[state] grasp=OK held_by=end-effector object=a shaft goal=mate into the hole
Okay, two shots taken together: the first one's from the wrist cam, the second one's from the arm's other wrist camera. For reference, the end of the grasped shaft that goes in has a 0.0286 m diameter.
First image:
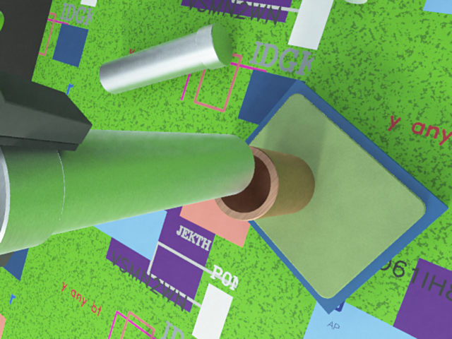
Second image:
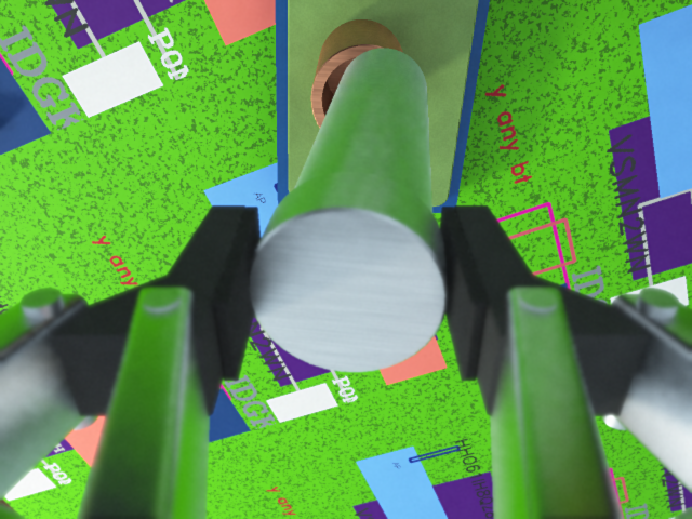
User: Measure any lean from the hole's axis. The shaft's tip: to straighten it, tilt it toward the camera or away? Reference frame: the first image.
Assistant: Away, by 2°.
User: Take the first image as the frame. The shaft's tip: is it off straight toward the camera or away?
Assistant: Toward, by 2°.
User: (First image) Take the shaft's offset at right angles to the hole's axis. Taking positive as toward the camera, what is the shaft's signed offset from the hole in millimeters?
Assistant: -1.4 mm
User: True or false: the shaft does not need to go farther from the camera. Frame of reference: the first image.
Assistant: True
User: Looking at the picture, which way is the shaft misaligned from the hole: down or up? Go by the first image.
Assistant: Up
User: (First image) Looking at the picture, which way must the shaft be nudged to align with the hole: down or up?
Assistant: Down
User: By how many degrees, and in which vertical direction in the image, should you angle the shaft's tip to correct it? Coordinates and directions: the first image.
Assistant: 6° down
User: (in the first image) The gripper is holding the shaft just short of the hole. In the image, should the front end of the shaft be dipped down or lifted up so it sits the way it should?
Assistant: down
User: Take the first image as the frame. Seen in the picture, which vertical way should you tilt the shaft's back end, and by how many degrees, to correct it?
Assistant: Up, 6°
